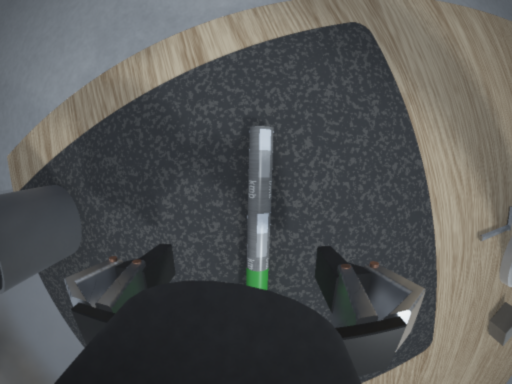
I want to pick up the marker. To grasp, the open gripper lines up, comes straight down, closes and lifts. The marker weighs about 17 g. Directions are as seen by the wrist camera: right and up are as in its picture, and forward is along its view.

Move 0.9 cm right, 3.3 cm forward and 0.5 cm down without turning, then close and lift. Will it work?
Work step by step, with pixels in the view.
Open fingertips: [200, 254] and [316, 255]
Their height above the table: 0.7 cm
Way in: clear.
The fingers overlap it by 1.0 cm from their tips.
Width at the pads: 1.6 cm
Once gripped, the pads press on it head-on.
Weight: about 17 g
Center of mass: [258, 229], 2.4 cm horizontally from the middle of where it's gripped
The pads can hold that.
Answer: Yes.
